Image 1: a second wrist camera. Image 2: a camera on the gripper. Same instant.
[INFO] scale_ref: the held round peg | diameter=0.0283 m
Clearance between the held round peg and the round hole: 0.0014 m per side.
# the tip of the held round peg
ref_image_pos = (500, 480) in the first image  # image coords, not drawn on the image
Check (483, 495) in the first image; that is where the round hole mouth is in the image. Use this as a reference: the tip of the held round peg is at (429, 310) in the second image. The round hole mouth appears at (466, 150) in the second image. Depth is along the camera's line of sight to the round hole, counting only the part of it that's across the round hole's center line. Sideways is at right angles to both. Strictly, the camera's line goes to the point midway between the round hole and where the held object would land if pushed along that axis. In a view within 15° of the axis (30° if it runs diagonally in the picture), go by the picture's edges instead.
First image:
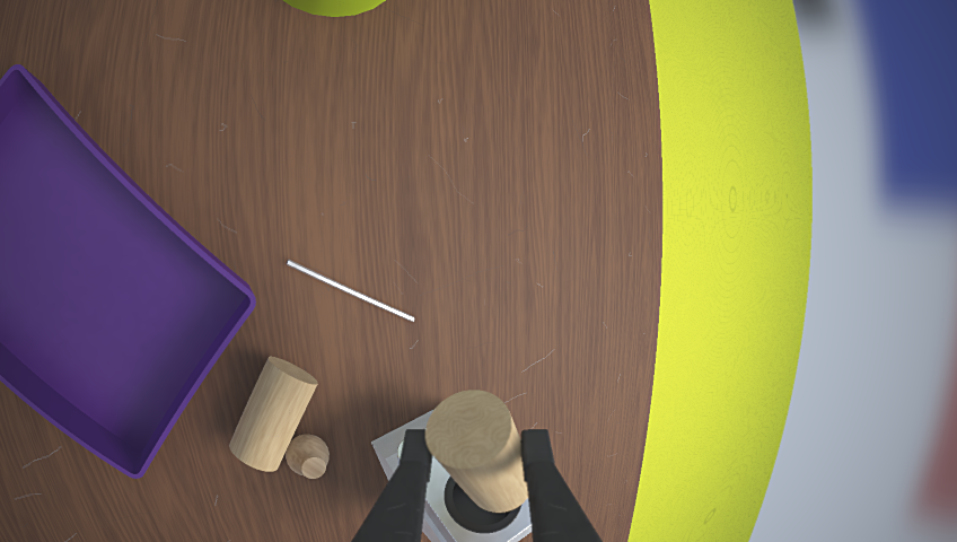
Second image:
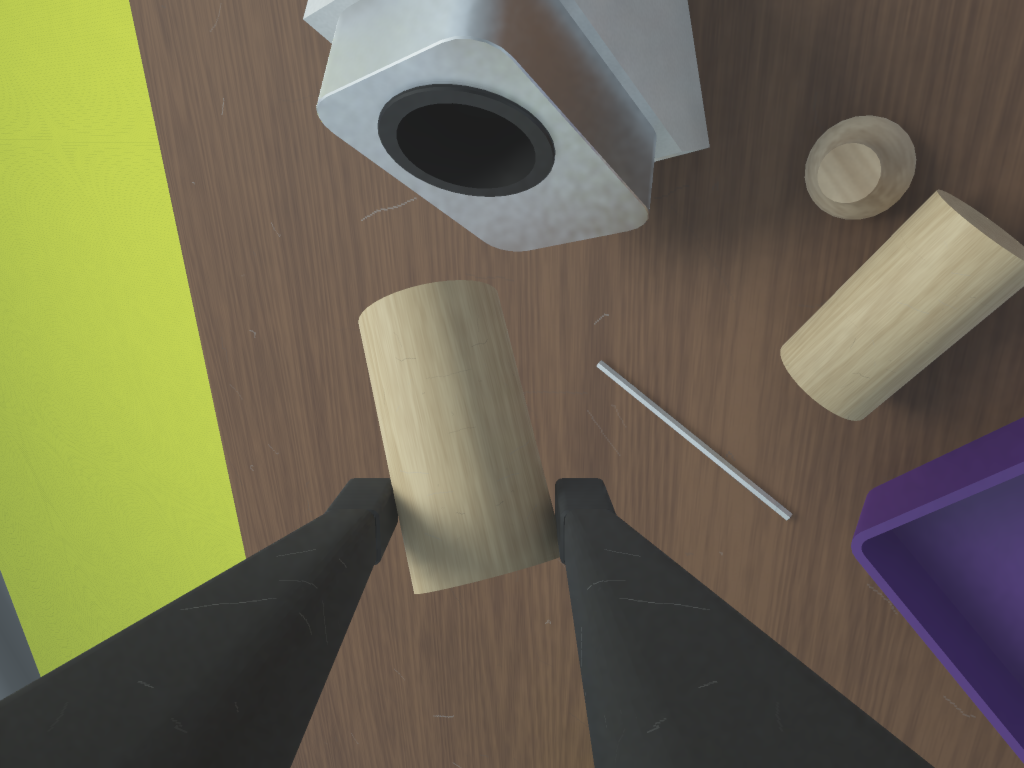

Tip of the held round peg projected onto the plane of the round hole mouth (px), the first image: (485, 504)
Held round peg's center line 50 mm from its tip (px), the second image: (487, 560)
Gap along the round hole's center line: 4.0 cm
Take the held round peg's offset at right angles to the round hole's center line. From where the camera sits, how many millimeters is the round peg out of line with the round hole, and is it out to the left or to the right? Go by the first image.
3 mm, to the right
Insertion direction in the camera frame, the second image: [0.14, -0.96, 0.25]
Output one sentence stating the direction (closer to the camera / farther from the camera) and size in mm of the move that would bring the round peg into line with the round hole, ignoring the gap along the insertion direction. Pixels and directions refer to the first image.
Move it 3 mm farther from the camera.
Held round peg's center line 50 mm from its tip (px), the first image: (469, 430)
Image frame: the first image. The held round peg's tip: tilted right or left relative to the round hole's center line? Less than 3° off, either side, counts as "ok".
Right
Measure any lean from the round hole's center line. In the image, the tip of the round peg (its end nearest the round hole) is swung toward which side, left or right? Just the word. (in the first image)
right
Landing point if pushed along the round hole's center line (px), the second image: (461, 137)
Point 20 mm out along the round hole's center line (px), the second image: (451, 231)
